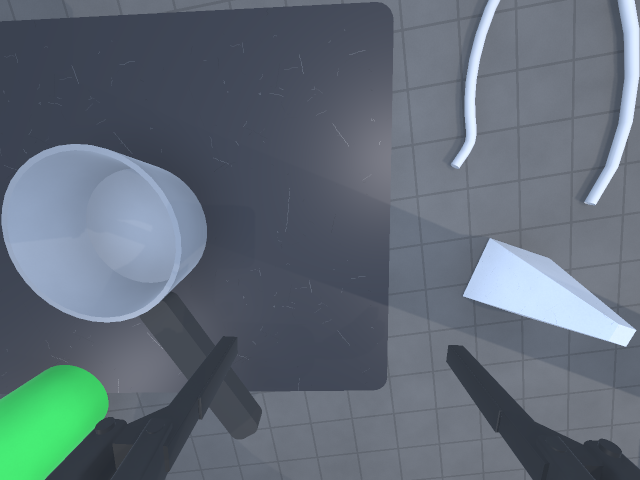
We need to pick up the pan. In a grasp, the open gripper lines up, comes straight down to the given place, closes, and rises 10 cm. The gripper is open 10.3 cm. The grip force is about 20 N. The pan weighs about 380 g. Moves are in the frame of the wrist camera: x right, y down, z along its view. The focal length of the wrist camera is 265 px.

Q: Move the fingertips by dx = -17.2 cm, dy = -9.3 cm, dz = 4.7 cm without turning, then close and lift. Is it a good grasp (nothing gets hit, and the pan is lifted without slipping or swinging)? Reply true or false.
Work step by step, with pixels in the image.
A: Open fingertips: (3, 178) and (155, 183)
Their height above the table: 3.2 cm
Way in: a finger hits the pan at (139, 174).
Answer: false
